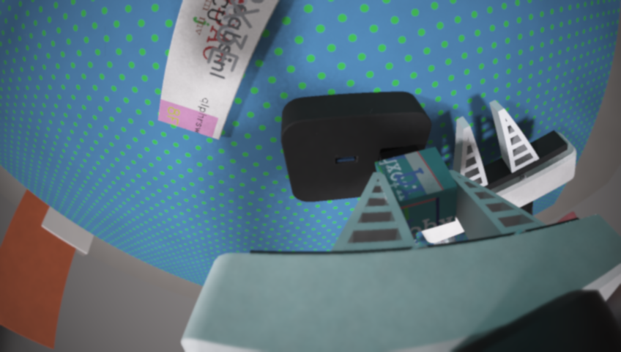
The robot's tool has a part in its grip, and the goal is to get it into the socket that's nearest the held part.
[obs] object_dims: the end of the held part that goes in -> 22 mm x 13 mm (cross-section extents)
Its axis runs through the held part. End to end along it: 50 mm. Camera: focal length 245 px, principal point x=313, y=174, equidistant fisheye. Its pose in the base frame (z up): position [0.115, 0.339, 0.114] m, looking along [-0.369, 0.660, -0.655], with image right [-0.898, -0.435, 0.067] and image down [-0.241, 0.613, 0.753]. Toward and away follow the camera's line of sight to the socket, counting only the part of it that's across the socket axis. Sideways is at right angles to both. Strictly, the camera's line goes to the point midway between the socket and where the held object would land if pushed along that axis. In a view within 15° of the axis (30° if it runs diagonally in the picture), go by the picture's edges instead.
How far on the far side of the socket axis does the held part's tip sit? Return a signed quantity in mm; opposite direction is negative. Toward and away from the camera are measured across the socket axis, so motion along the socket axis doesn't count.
0.0

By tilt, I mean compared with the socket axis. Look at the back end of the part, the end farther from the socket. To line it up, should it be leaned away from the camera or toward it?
Away

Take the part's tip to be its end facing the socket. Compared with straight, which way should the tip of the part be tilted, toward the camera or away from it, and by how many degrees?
Toward the camera, 21.4°

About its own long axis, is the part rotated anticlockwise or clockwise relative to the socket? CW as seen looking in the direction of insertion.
anticlockwise

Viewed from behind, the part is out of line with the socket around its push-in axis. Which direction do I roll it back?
Clockwise

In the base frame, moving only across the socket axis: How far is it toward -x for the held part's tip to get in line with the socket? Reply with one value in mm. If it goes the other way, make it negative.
0.0

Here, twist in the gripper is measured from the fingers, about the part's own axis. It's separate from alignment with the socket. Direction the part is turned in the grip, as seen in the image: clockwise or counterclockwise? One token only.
counterclockwise

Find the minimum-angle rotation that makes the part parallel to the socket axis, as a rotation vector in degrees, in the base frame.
[-16, -15, 0]

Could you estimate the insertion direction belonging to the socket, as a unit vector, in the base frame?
[0.00, 0.00, -1.00]

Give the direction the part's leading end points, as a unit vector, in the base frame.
[-0.26, 0.27, -0.93]

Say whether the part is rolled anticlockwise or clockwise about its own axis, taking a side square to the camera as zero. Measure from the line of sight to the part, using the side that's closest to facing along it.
clockwise
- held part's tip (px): x=398, y=158
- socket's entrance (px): x=397, y=155
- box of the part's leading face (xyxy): [379, 144, 416, 172]
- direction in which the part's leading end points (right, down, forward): [0.05, -0.47, 0.88]
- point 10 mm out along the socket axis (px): x=402, y=168
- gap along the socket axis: 2.4 mm
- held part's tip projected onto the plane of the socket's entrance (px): x=397, y=155
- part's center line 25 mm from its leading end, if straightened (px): x=412, y=194
